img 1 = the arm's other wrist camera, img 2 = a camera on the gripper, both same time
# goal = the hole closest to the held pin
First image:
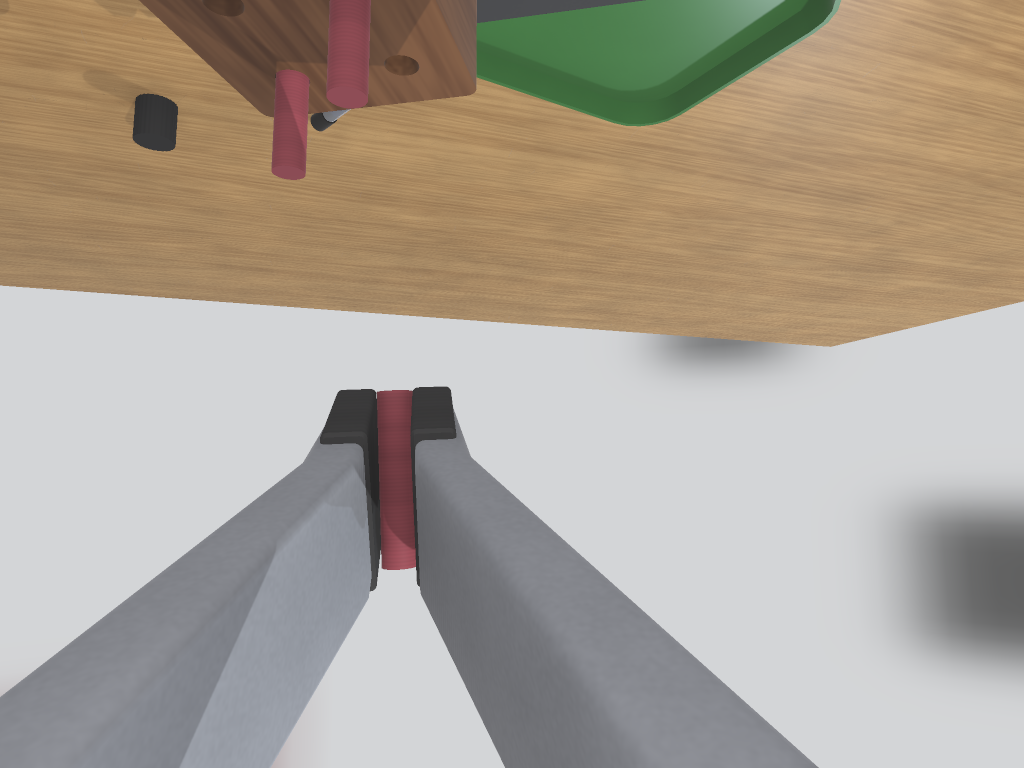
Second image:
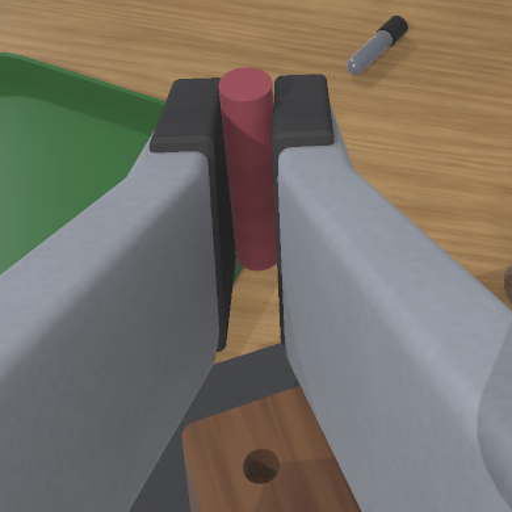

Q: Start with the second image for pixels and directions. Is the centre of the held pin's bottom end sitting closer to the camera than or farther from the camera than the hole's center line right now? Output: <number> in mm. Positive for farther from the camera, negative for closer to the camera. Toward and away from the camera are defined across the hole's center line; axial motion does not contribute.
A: 0.1
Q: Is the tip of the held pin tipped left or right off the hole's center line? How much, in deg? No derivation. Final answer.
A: 3 degrees right
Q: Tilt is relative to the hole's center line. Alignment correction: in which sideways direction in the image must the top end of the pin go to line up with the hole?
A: Right
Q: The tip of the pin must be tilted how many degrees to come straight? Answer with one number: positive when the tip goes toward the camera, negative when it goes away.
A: -3°
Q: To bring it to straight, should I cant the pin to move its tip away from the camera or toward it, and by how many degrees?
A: Tip away from the camera, 3°
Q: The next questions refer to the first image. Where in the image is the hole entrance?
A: (401, 65)
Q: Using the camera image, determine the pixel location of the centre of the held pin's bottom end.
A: (394, 391)
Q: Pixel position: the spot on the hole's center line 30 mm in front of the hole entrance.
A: (398, 229)
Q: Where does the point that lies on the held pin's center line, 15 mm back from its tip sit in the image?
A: (397, 483)
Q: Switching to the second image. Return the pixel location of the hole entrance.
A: (261, 466)
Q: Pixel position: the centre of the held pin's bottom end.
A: (259, 253)
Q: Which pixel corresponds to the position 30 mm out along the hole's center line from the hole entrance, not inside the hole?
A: (260, 370)
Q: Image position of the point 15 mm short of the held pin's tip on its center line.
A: (252, 170)
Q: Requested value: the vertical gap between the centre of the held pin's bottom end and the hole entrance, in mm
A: 57.8
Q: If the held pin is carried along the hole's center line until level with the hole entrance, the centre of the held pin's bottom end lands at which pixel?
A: (261, 465)
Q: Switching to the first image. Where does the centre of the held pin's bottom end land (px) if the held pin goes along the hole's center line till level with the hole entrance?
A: (401, 66)
